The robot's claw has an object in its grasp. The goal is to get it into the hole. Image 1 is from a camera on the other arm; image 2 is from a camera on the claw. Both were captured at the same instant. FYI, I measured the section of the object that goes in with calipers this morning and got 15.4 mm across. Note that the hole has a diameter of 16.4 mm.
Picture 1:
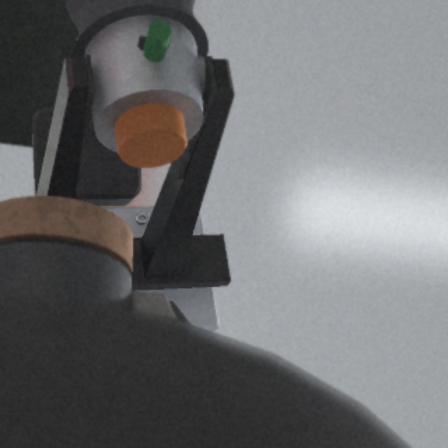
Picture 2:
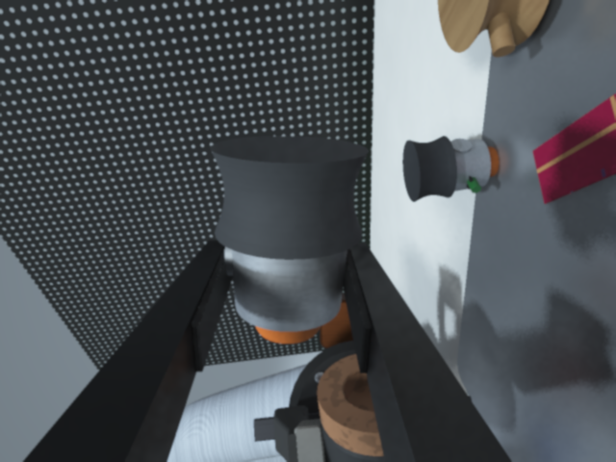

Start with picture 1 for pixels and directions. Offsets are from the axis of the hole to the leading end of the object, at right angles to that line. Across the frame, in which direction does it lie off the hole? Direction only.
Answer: right
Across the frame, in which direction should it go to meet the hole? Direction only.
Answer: left
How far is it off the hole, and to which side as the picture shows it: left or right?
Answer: 19 mm to the right
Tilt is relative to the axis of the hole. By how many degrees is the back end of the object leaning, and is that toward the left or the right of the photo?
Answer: 8.2°, toward the left.
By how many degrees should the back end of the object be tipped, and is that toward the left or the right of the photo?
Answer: 8.2°, toward the right.
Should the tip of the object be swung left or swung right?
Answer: It should be swung left.
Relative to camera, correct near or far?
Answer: Near
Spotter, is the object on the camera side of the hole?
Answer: No
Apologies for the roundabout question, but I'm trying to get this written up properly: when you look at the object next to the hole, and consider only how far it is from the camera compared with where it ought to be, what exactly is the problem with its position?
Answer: It's too far from the camera
